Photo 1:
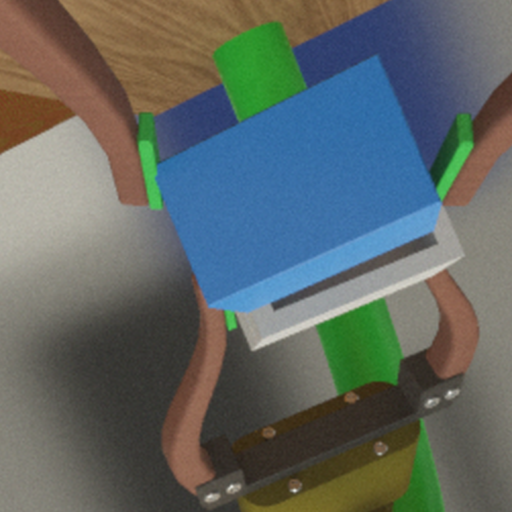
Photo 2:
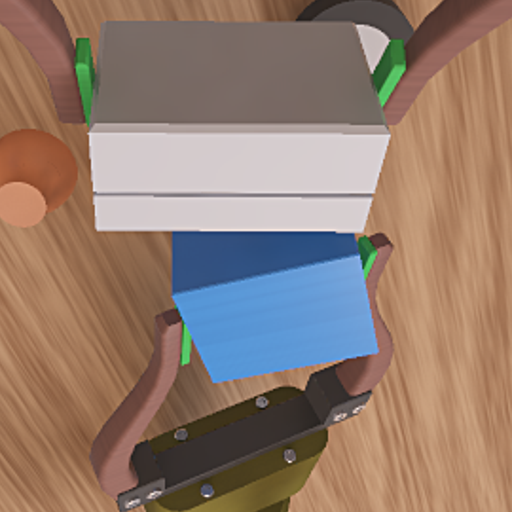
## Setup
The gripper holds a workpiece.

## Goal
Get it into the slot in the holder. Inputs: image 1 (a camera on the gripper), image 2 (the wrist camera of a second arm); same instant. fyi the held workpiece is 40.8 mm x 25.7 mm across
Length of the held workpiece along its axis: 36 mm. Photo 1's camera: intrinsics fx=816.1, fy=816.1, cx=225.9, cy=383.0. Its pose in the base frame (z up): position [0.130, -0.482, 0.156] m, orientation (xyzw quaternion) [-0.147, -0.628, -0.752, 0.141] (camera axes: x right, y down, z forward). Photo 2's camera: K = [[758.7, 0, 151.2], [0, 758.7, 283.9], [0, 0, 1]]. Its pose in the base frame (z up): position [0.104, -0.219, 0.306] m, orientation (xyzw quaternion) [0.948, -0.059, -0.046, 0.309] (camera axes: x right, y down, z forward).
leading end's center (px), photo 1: (314, 215)
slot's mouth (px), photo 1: (334, 224)
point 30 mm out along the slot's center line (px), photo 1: (366, 181)
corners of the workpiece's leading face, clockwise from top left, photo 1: (201, 200), (383, 112), (434, 230), (248, 312)
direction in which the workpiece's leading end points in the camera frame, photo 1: [0.21, -0.06, 0.98]
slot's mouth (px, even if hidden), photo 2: (224, 170)
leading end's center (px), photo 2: (257, 233)
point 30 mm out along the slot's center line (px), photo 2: (216, 269)
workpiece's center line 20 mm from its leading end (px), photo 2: (275, 290)
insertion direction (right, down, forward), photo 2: [0.00, -0.67, -0.75]
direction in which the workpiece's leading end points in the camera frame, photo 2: [-0.32, -0.64, -0.70]
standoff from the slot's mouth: 18 mm
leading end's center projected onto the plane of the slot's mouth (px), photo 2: (266, 170)
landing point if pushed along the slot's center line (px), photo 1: (299, 237)

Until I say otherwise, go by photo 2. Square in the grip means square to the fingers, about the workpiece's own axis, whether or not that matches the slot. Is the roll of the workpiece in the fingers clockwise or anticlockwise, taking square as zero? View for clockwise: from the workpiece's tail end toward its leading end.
anticlockwise

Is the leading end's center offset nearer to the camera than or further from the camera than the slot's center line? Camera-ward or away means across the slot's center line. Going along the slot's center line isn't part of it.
further

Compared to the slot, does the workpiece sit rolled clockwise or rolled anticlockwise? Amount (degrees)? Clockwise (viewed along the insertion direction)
0°

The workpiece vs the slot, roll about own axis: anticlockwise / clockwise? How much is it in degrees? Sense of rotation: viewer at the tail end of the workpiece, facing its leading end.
0°
